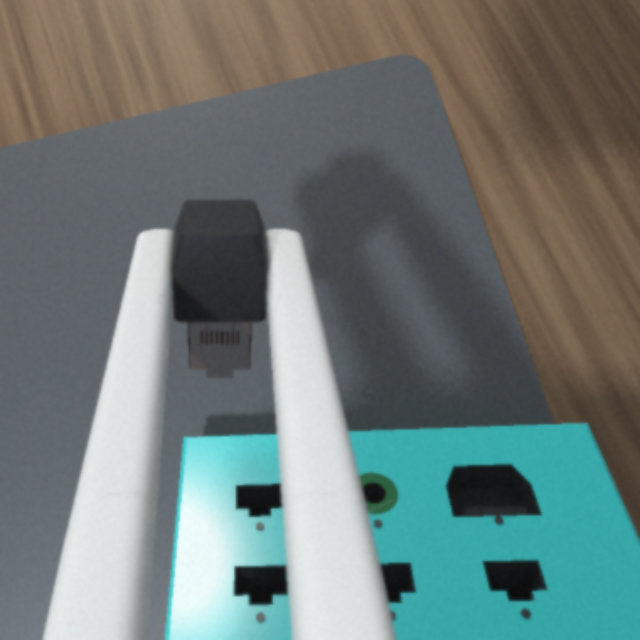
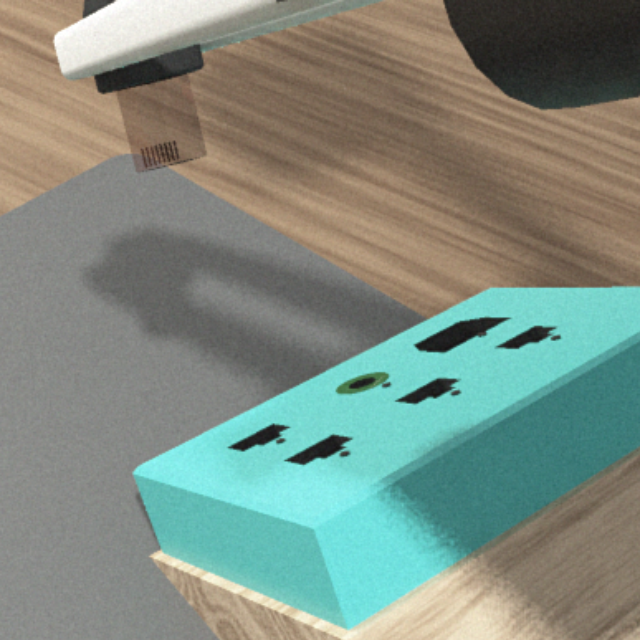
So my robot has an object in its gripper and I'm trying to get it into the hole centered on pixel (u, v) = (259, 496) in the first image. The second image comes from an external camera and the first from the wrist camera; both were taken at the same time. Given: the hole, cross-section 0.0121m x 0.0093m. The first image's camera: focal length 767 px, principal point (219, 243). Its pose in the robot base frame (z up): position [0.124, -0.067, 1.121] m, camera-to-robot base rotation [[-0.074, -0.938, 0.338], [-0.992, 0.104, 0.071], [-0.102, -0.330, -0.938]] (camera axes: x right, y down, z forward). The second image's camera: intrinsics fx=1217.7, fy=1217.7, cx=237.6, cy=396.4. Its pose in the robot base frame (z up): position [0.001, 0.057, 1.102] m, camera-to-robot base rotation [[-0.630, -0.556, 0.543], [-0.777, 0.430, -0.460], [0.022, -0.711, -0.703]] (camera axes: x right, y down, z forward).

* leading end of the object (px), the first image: (219, 358)
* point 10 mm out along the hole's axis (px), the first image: (257, 470)
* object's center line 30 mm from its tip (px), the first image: (219, 231)
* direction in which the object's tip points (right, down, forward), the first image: [0.00, 0.80, 0.60]
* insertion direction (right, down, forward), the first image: [0.10, 0.80, 0.59]
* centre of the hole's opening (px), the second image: (258, 437)
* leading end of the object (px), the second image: (171, 164)
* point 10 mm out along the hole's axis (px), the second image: (243, 392)
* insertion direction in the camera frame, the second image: [0.31, 0.91, 0.26]
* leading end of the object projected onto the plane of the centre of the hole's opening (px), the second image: (269, 451)
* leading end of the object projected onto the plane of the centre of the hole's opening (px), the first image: (243, 533)

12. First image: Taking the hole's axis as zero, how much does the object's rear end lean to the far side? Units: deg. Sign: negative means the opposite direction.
-0.9

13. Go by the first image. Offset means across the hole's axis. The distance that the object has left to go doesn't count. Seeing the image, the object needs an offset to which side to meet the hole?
The right

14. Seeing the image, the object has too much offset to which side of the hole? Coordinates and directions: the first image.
The left

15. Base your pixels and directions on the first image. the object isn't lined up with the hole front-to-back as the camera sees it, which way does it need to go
back, away from the camera

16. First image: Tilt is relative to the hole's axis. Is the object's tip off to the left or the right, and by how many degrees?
The left, 5.6°

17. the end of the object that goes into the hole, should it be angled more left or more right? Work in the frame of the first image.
right

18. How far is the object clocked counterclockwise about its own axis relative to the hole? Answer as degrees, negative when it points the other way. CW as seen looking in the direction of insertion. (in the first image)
2.1

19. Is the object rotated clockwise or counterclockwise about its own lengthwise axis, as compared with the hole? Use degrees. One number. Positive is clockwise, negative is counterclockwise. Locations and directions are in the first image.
-2.1
